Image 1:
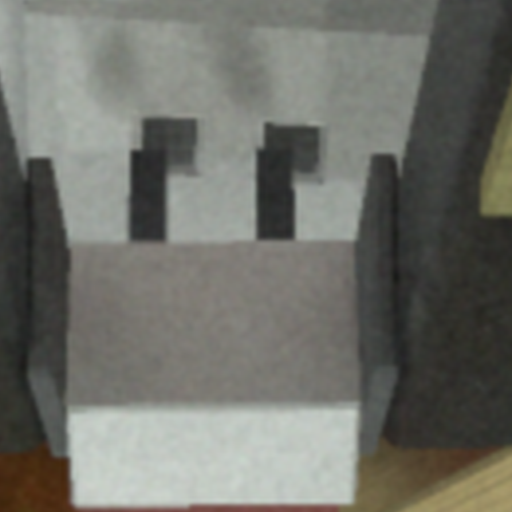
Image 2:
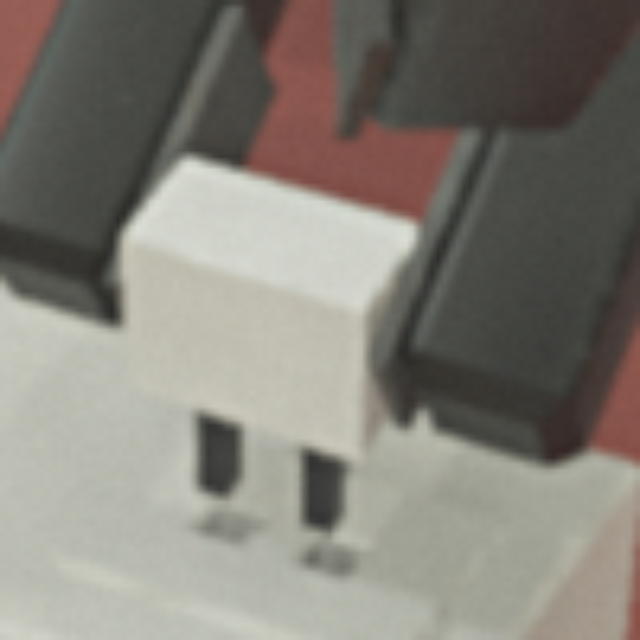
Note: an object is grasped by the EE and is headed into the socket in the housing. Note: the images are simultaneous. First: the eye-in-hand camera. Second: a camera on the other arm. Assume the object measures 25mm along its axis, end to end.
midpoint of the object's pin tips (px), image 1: [211, 162]
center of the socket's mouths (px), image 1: [229, 149]
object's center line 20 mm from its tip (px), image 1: [213, 399]
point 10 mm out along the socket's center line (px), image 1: [221, 246]
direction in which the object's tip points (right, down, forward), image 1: [0.00, -0.86, 0.51]
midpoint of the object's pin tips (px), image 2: [270, 503]
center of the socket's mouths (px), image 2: [280, 536]
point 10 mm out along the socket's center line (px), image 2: [281, 420]
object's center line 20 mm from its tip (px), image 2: [272, 285]
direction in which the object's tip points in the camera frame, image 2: [0.04, 0.68, 0.73]
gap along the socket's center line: 2.2 mm
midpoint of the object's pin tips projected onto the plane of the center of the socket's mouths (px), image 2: [270, 528]
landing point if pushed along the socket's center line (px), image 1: [213, 141]
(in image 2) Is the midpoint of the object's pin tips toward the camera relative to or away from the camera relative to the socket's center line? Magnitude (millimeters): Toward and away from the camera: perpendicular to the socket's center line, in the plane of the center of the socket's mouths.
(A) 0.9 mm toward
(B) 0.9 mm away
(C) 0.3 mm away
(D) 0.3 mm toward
B
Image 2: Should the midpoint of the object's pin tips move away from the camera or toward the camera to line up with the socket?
toward
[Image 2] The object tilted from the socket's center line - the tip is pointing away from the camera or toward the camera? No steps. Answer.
away
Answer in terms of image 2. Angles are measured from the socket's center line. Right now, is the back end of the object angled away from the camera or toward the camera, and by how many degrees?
Toward the camera, 8 degrees
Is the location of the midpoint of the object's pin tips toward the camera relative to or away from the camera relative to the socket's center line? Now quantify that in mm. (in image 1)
toward, 0.5 mm
